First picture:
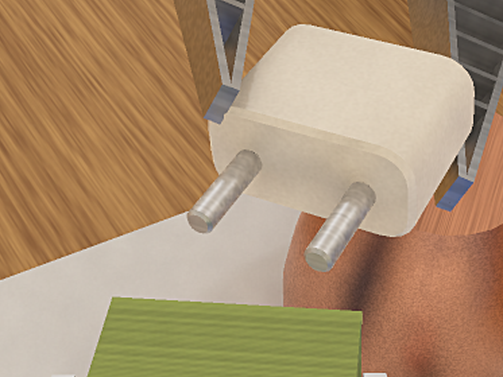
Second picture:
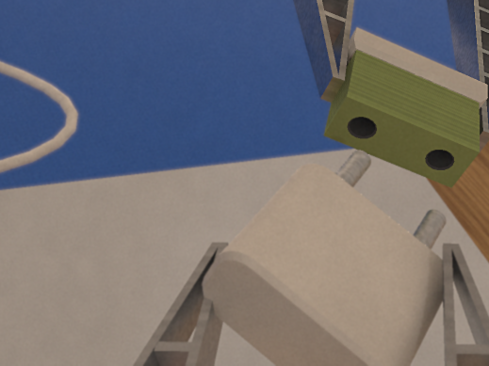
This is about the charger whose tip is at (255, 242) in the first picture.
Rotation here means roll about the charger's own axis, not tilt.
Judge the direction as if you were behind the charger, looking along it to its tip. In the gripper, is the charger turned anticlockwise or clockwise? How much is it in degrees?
clockwise, 31.5 degrees
